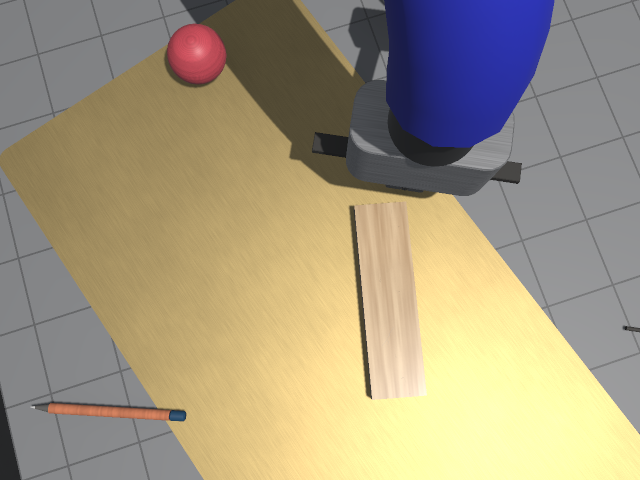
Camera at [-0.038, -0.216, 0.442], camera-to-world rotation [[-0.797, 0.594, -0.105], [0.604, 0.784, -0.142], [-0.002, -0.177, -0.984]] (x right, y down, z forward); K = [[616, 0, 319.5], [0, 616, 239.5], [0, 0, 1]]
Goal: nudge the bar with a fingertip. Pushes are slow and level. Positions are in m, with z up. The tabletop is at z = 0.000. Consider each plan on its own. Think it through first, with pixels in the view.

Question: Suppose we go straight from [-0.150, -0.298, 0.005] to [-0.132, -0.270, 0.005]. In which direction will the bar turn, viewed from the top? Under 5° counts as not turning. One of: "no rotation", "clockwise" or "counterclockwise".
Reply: Center of mass: [388, 298]
Path: [375, 167] to [380, 211]
The line of the push goes through the center of mass.
That leaves almost no lever to turn it.
Answer: no rotation

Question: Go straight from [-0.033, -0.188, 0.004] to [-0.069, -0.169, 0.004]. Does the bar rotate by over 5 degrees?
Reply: Center of mass: [388, 298]
Path: [340, 388] to [397, 378]
Looking along the push, its line passes 0.055 m right of the center of mass.
Pushing on the right turns it counterclockwise.
Answer: Yes.

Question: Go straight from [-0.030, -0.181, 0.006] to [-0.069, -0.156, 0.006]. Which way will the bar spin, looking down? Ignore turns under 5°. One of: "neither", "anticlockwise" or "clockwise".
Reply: Center of mass: [388, 298]
Path: [343, 398] to [410, 392]
Looking along the push, its line passes 0.066 m right of the center of mass.
Pushing on the right turns it counterclockwise.
Answer: anticlockwise
